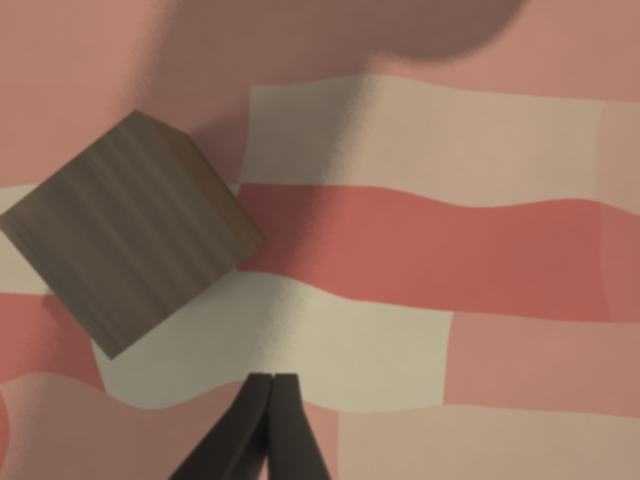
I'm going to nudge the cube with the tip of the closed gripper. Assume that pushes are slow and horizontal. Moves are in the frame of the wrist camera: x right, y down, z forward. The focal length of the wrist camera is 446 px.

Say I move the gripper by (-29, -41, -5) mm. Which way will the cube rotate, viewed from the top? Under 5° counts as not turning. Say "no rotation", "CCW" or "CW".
no rotation

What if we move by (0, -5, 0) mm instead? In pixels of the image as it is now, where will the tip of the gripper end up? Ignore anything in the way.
(273, 383)

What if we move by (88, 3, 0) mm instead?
(554, 406)

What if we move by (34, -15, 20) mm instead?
(374, 335)

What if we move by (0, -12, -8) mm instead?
(270, 365)
